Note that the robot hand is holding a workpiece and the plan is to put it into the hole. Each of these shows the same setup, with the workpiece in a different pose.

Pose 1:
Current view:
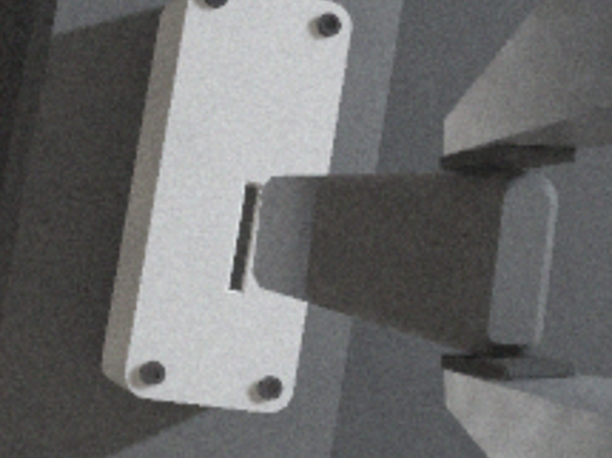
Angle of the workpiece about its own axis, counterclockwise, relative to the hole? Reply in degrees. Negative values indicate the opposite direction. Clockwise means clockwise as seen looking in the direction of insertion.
4
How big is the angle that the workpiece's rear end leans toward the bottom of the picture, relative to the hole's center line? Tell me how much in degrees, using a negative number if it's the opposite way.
3
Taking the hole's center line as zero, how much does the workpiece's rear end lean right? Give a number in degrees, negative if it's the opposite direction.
-1
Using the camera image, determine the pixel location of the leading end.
(258,230)
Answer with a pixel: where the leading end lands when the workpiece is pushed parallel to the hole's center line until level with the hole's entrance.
(231,233)

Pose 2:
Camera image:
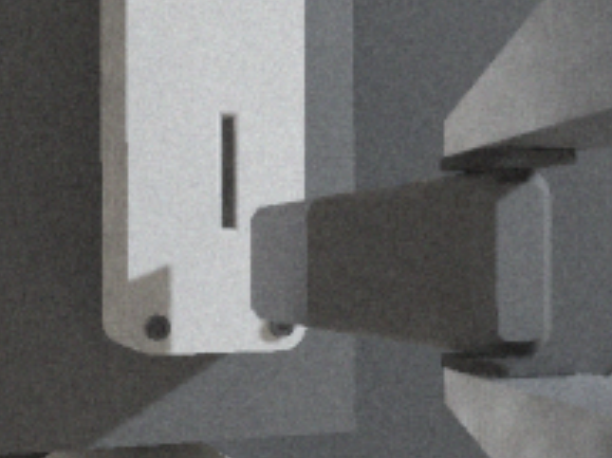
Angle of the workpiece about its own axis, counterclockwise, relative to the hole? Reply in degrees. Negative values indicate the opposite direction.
0
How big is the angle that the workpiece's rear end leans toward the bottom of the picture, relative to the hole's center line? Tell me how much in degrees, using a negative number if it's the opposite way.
0
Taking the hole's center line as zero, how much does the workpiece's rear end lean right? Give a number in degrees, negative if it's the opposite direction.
0
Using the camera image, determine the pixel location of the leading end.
(251,263)
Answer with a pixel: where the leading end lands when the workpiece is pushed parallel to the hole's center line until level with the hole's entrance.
(239,263)

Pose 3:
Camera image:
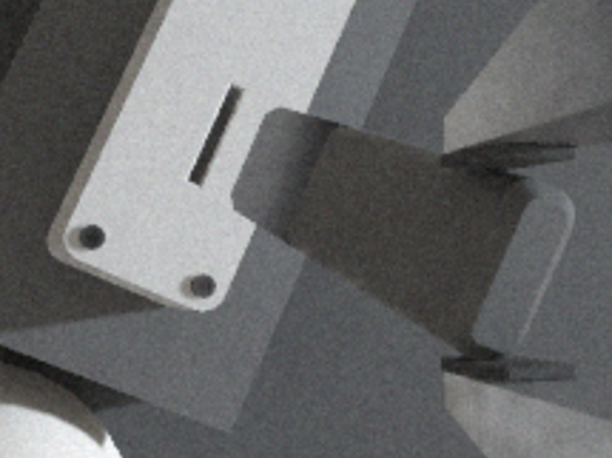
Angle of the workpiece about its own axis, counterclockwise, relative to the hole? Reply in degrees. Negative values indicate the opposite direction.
3
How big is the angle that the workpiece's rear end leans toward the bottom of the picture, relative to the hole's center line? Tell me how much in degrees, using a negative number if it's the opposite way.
11
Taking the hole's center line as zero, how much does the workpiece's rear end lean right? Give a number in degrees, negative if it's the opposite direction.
1
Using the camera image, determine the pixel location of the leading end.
(248,154)
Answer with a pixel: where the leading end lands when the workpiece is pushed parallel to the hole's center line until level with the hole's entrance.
(212,166)

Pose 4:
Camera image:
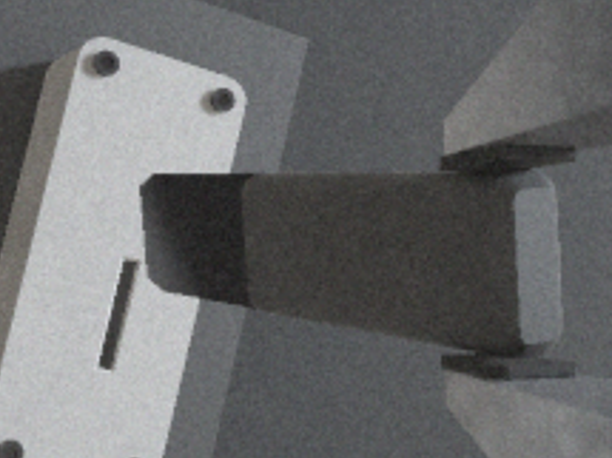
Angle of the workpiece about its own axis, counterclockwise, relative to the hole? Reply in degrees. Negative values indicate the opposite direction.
19
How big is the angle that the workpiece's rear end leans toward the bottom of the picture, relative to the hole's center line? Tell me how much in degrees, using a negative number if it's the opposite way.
2
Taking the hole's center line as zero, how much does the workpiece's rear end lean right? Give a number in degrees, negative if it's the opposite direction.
7
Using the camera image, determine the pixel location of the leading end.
(144,231)
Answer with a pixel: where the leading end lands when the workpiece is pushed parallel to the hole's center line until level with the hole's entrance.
(111,231)
